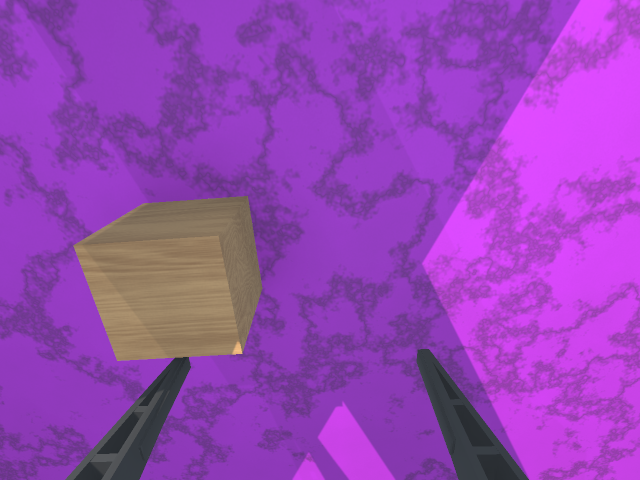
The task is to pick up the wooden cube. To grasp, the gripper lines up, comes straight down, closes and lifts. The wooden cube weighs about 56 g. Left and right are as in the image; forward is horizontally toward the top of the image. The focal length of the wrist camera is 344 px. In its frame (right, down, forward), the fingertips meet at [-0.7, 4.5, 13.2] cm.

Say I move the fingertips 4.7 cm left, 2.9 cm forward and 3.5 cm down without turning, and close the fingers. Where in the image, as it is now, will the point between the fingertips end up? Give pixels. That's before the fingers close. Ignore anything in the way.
[201, 251]

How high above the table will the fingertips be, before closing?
0.3 cm

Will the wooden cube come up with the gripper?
Yes

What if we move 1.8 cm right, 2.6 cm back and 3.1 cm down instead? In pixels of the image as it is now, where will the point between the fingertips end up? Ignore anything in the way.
[344, 356]

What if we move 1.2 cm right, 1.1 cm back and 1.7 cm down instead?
[331, 350]

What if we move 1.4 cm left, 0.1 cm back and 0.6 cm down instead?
[269, 349]

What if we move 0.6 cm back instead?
[303, 371]
